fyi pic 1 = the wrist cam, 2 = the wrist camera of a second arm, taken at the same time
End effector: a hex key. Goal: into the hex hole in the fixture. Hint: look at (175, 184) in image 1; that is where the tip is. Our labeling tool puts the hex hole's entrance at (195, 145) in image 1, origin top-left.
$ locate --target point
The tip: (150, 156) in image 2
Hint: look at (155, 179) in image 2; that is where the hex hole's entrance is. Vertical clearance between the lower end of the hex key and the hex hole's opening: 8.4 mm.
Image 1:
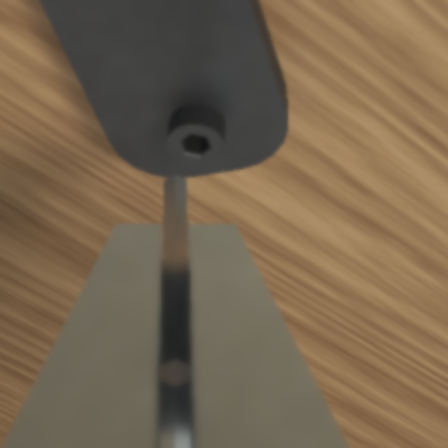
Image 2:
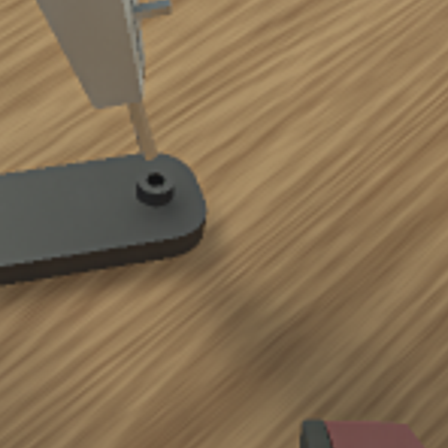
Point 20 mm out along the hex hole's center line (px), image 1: (183, 271)
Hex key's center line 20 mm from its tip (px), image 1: (175, 289)
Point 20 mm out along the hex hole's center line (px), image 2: (161, 106)
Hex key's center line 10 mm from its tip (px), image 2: (138, 116)
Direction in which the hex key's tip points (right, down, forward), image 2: [0.26, 0.73, 0.63]
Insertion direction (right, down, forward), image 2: [-0.01, 0.68, 0.74]
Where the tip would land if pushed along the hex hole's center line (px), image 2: (147, 185)
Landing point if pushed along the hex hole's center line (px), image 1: (180, 136)
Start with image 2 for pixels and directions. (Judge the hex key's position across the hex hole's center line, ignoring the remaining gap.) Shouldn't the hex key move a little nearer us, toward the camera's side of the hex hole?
No
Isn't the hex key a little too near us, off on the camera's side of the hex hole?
Yes
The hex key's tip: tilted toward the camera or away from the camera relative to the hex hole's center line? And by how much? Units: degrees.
5° toward
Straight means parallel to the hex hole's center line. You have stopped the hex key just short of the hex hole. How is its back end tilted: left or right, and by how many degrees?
Left, 16°
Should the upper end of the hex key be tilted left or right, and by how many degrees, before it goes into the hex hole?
Right, 16 degrees
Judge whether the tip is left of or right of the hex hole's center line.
Left
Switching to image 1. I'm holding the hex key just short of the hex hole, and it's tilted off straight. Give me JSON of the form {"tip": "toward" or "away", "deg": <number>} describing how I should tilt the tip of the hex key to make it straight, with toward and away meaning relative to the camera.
{"tip": "toward", "deg": 17}
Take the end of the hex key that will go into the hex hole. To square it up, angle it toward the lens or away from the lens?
Toward the lens
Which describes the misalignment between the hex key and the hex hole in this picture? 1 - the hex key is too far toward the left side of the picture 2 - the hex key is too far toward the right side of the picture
1
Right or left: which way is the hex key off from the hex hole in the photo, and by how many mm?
Left, 2.1 mm
